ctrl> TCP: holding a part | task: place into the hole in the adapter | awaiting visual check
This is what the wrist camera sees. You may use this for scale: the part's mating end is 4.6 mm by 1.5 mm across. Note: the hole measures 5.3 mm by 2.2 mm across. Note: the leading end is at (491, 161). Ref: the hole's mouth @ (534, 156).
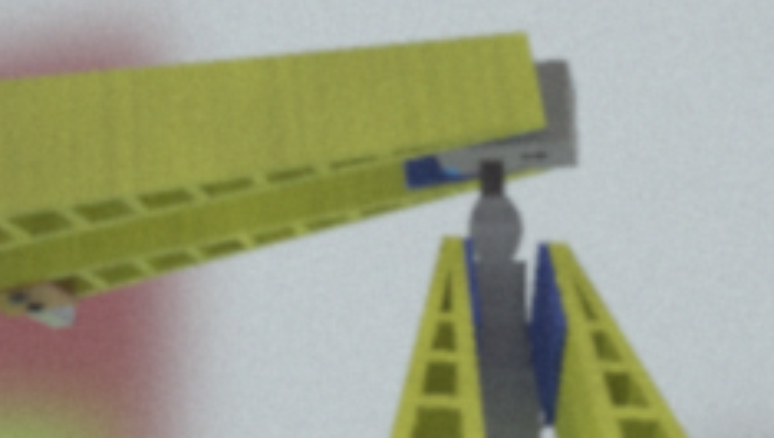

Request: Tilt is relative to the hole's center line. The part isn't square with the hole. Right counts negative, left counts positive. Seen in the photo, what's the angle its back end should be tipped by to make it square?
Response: 2°

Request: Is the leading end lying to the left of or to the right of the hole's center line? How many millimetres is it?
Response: left, 8 mm

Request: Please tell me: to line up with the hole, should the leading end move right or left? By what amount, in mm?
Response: right, 8 mm

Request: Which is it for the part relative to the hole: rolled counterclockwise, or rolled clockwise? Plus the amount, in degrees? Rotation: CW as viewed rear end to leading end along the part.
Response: Can't tell exactly from this view: probably between 46° clockwise and 13° counterclockwise. I'd look again from closer, or from another side.

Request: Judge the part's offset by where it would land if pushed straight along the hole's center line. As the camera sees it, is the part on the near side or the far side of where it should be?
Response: the near side

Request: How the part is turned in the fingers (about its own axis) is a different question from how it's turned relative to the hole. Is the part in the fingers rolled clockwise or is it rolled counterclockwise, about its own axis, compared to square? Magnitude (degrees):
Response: Hard to tell from this view: somewhere between 48° clockwise and 11° counterclockwise. A closer look or another angle would help.
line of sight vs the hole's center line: 70°
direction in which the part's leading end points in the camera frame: [-0.02, -0.94, 0.35]
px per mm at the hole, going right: 5.5
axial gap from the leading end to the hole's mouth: 3 mm
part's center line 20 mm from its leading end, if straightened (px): (492, 271)
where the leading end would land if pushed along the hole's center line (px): (491, 145)
